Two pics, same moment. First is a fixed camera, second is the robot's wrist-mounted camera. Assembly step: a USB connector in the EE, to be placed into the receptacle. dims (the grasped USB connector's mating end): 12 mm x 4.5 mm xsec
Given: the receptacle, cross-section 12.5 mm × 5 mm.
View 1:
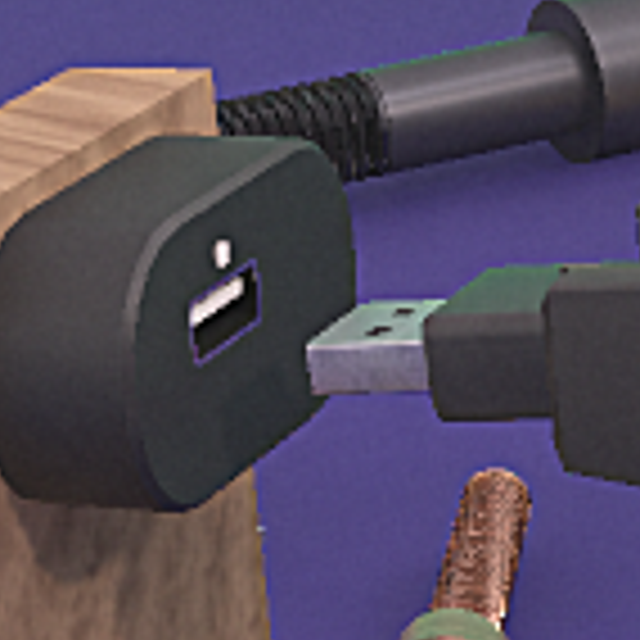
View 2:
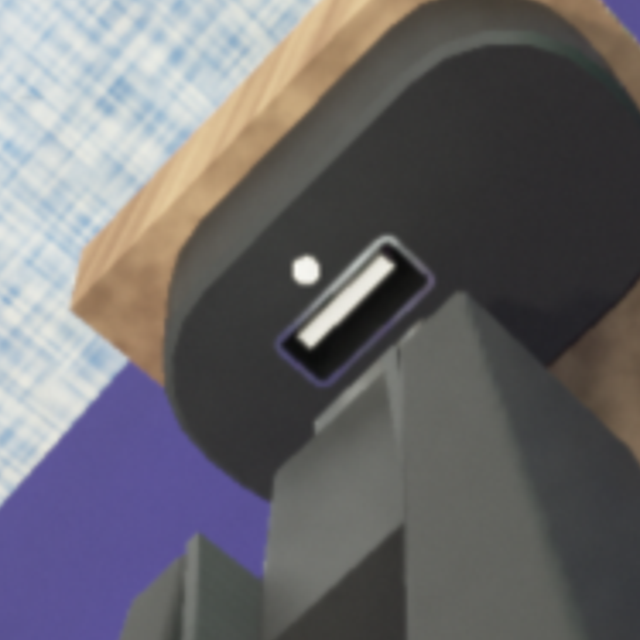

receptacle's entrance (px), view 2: (354, 312)
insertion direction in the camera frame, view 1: [-0.88, -0.03, 0.47]
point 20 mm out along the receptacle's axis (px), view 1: (434, 323)
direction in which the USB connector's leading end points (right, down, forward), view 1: [-0.87, 0.06, 0.49]
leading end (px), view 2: (389, 388)

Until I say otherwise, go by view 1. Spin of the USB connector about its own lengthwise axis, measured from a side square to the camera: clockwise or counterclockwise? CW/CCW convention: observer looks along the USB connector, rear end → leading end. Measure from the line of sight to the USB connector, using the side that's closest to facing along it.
counterclockwise
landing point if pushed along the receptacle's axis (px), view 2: (380, 334)

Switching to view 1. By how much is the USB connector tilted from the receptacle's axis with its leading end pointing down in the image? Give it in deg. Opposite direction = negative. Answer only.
4.8

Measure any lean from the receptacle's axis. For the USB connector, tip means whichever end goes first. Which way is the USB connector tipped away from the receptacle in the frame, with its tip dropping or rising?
dropping
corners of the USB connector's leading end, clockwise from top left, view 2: (313, 420), (424, 315), (466, 355), (356, 458)
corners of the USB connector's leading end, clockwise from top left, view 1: (302, 346), (360, 302), (369, 351), (311, 396)
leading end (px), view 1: (336, 348)

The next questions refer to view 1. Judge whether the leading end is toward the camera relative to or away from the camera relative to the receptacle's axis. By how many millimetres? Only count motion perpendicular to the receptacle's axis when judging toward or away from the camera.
away, 1.0 mm
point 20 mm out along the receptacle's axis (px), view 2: (370, 420)
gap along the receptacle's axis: 10.4 mm
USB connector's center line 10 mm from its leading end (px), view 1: (441, 345)
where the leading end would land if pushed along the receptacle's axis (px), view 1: (229, 342)
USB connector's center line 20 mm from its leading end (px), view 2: (393, 497)
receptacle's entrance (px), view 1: (225, 312)
